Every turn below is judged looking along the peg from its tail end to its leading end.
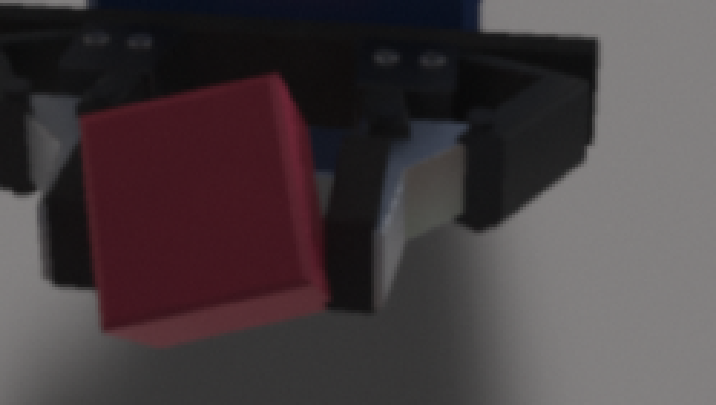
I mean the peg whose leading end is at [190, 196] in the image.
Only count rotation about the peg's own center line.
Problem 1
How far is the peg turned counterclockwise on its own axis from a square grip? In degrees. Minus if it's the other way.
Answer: -16.3
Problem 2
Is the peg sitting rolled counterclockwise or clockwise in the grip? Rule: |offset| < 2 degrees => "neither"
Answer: clockwise
